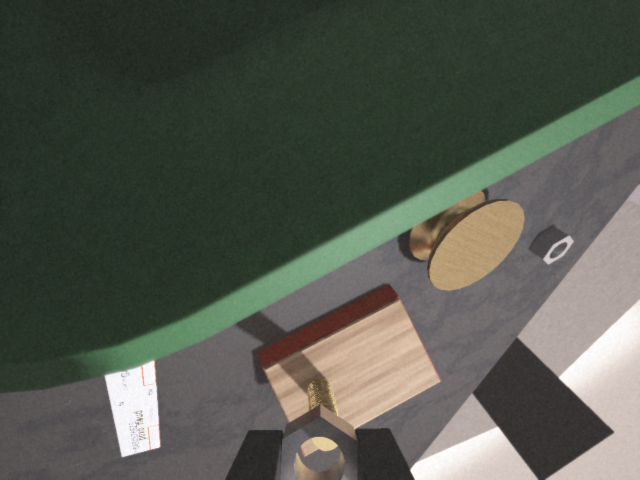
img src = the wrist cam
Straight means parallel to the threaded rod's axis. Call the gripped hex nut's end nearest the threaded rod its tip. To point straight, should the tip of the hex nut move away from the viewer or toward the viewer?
toward
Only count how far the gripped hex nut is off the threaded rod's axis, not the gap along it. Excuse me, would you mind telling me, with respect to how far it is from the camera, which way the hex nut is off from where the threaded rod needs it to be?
Too near the camera
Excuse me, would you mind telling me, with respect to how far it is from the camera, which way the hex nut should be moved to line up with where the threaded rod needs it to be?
Farther from the camera
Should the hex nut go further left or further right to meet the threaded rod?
right
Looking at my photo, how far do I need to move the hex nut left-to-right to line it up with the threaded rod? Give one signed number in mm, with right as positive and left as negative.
+2.8 mm
